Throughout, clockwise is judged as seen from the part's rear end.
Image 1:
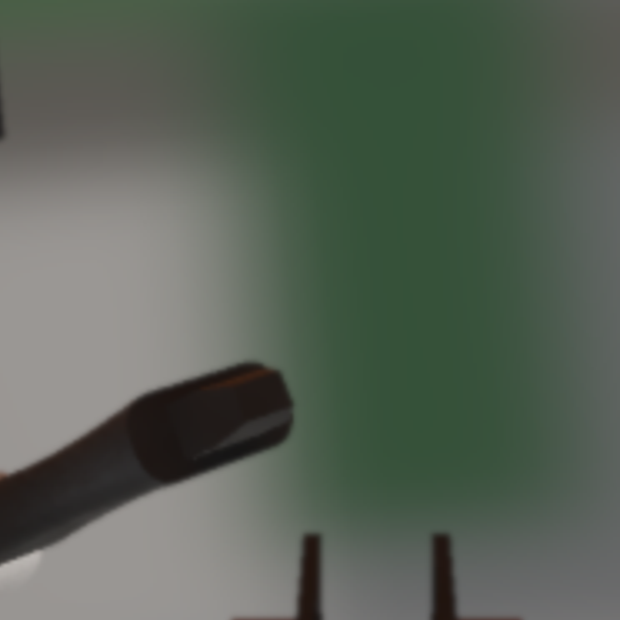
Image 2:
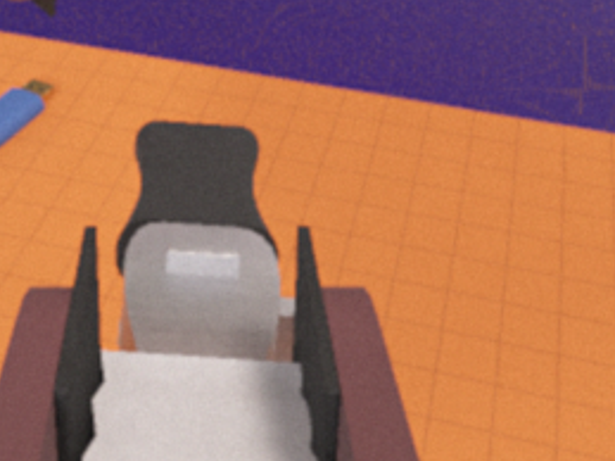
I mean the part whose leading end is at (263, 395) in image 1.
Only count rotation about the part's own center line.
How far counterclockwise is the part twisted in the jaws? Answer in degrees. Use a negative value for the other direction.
-4
